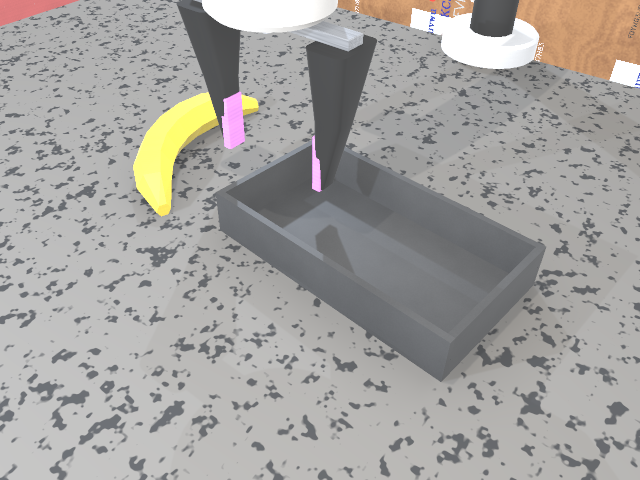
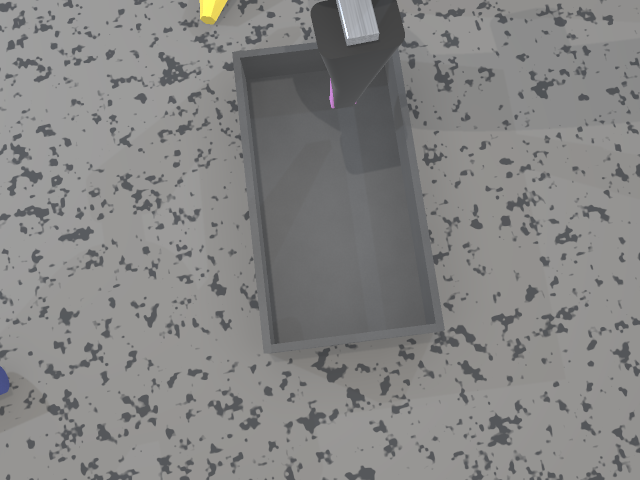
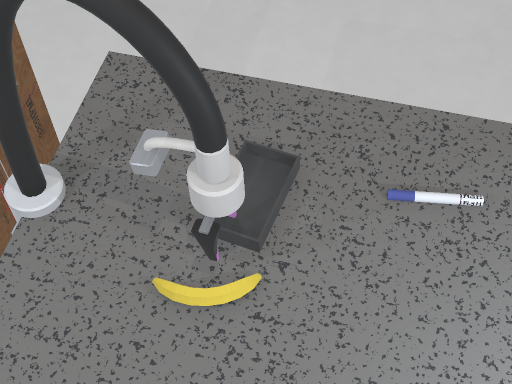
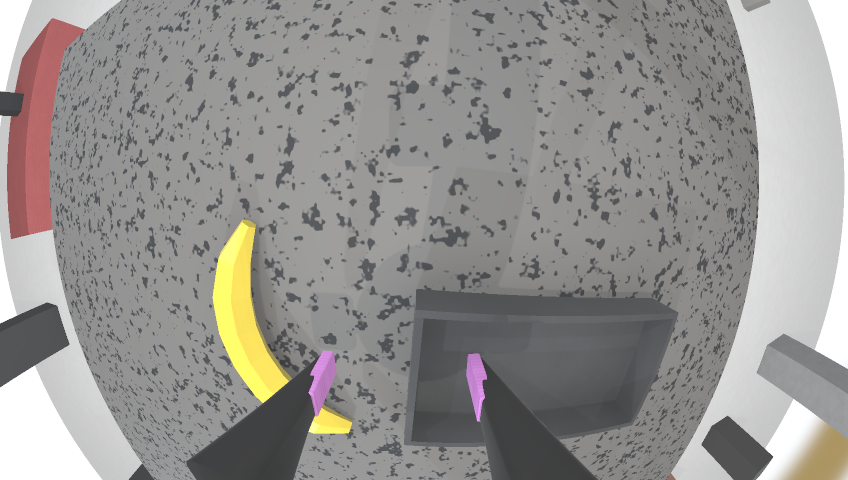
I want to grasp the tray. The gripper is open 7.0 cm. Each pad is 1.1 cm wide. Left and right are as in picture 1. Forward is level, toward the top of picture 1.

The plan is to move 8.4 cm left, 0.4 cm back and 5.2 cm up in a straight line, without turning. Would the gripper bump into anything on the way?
No.
